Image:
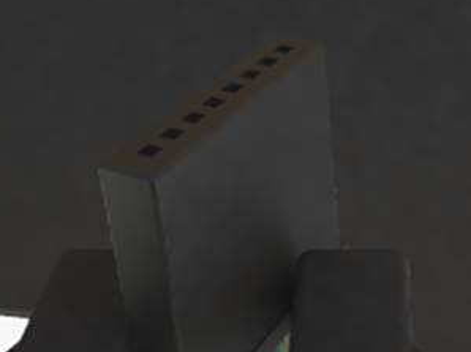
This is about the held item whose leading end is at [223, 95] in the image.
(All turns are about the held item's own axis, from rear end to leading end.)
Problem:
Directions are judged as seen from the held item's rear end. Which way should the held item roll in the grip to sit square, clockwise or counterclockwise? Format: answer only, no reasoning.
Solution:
clockwise
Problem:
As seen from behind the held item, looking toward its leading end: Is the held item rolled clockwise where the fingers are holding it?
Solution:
no
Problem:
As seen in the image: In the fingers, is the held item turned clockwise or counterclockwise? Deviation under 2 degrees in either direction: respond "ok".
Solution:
clockwise
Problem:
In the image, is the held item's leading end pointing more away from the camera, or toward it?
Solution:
toward
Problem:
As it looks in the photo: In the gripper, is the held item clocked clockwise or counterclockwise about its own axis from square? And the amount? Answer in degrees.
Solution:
26.6 degrees clockwise
